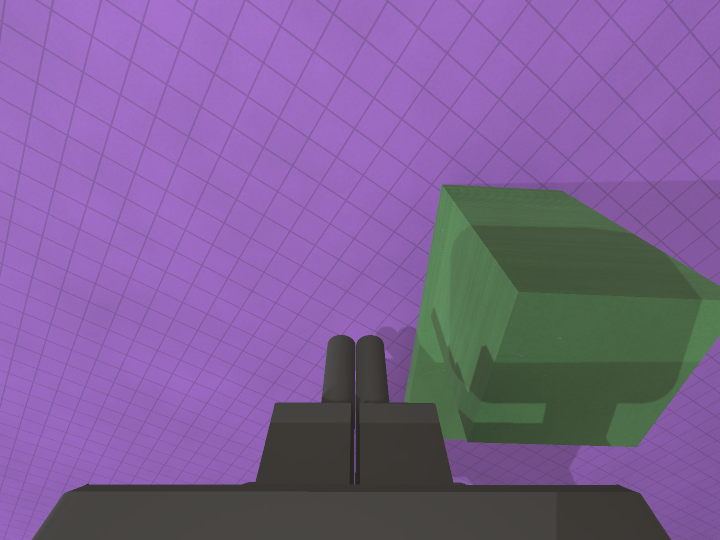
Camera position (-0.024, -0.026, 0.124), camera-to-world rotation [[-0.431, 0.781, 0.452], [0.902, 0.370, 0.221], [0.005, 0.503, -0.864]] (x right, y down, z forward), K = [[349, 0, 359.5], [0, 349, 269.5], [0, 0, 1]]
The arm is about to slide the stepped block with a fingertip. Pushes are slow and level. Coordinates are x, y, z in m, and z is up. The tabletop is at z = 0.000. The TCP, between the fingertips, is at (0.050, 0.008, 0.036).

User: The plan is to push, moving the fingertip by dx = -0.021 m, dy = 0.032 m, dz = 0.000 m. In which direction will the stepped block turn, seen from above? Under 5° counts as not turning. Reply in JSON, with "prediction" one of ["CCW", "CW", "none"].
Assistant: {"prediction": "none"}

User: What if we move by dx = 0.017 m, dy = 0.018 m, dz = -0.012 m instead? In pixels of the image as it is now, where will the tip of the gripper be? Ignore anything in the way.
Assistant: (377, 368)

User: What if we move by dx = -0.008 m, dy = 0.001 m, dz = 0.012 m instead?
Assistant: (370, 355)

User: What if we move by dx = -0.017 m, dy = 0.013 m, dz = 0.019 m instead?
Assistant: (422, 368)

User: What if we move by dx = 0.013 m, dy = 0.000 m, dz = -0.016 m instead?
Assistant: (342, 340)

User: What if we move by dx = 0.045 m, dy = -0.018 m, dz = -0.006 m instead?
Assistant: (266, 398)

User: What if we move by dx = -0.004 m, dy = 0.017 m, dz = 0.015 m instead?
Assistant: (410, 389)
